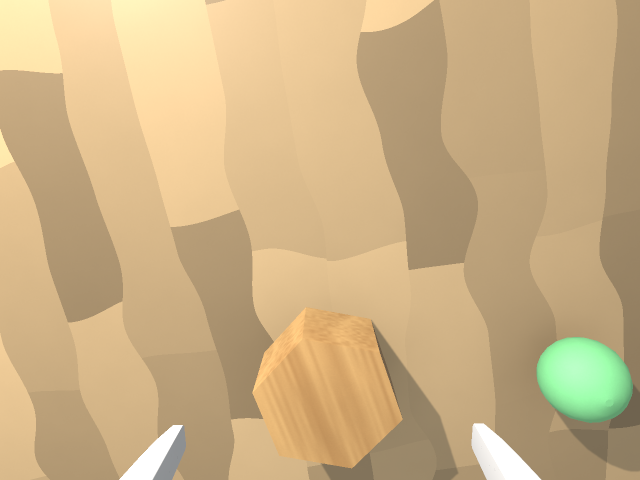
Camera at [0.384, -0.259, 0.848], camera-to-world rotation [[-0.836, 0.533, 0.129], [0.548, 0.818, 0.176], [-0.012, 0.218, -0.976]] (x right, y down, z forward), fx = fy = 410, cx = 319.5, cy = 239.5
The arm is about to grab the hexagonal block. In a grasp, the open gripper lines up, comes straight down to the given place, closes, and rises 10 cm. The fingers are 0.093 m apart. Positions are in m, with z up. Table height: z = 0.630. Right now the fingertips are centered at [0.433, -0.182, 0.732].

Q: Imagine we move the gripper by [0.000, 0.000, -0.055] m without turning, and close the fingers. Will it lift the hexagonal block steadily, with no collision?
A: No

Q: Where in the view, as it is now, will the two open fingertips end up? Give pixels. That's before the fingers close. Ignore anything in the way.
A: [224, 353] and [428, 351]

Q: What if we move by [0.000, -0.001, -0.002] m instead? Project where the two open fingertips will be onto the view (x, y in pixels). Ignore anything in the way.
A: [184, 428] and [467, 427]
